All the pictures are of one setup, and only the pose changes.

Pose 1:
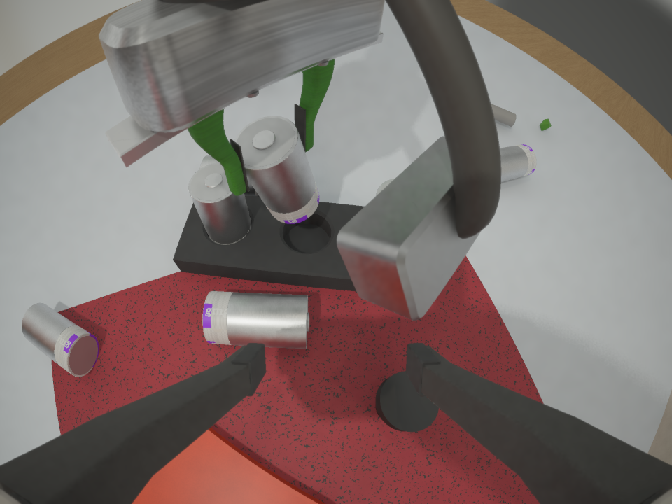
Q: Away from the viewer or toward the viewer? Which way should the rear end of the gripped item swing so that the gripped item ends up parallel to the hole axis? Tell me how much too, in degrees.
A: Away, 10 degrees
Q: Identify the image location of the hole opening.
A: [306, 230]

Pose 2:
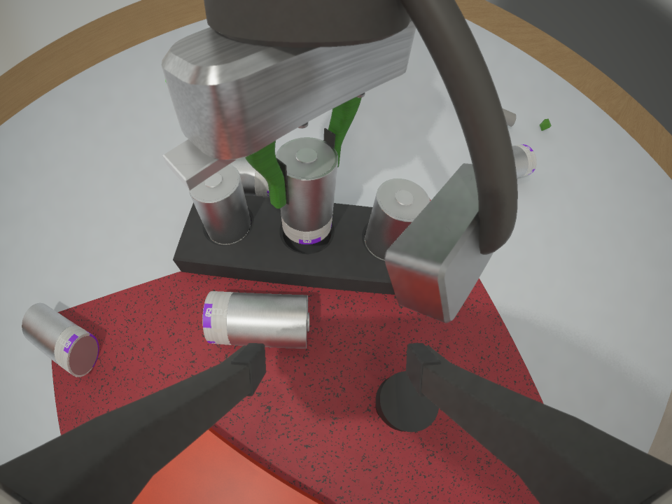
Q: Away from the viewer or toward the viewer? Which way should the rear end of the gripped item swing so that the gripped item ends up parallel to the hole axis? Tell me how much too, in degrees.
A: 0 degrees
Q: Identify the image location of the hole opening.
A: [306, 230]

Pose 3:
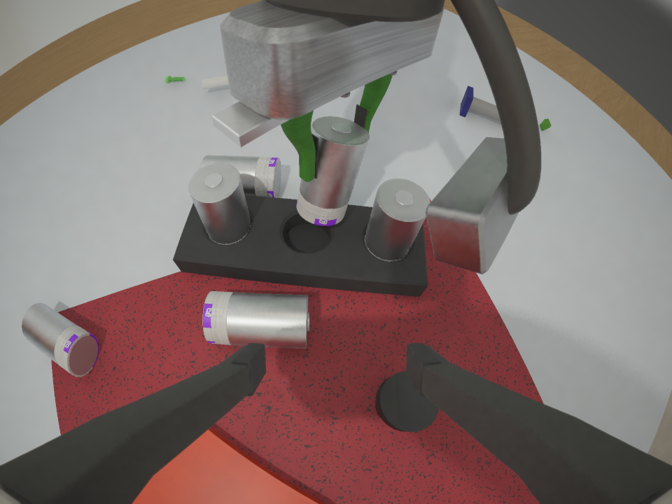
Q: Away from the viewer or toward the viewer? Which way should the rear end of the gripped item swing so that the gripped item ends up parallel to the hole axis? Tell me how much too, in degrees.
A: Toward, 11 degrees
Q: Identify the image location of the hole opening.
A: [306, 230]

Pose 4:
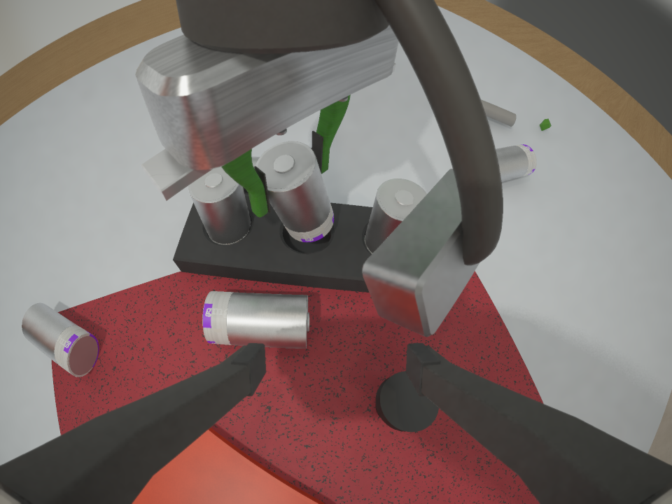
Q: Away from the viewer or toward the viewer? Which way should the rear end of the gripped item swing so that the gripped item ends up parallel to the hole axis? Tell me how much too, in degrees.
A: Away, 7 degrees
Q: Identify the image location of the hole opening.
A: [306, 230]

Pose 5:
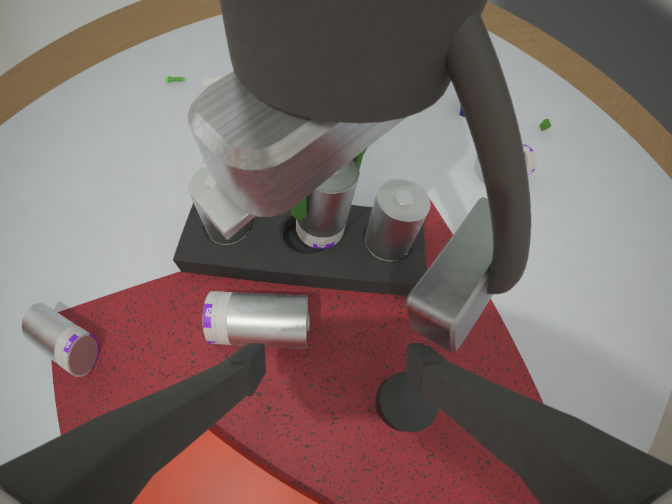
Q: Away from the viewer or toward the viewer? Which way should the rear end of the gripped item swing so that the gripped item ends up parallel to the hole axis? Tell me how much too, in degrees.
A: Away, 3 degrees
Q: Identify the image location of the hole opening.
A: [306, 230]

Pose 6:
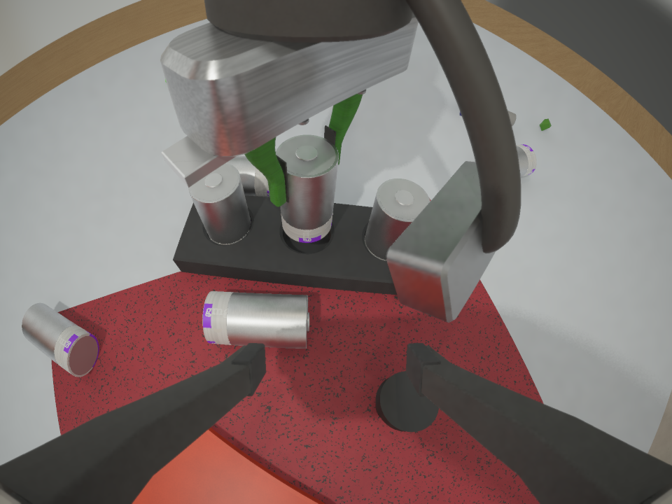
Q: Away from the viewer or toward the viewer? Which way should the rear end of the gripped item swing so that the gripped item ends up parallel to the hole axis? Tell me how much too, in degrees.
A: 0 degrees
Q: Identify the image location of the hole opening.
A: [306, 230]

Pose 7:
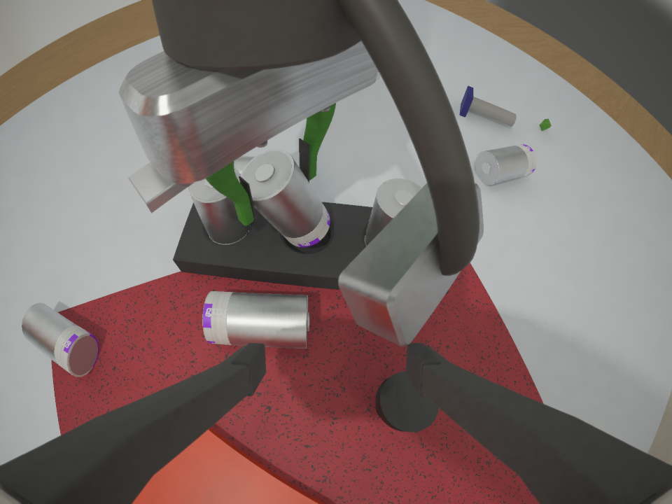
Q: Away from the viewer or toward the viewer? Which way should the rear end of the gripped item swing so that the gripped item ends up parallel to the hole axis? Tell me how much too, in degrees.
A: Away, 6 degrees
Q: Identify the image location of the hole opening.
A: [306, 230]
